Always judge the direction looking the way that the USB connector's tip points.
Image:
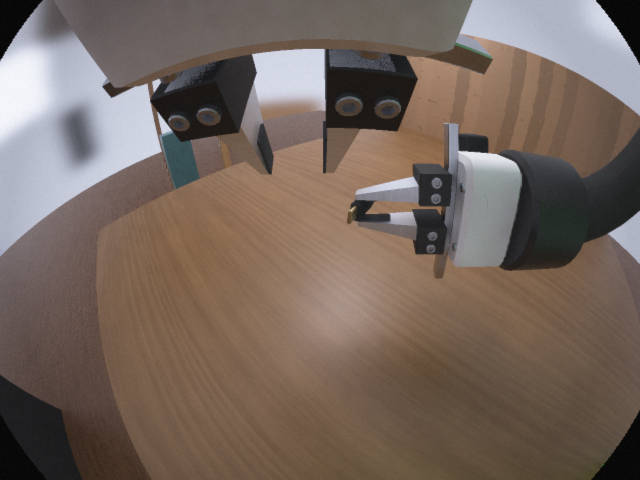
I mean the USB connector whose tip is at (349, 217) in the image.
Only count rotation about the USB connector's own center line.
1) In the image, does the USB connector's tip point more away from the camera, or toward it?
Toward
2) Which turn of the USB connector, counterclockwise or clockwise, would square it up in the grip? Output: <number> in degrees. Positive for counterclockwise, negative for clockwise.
-13.1
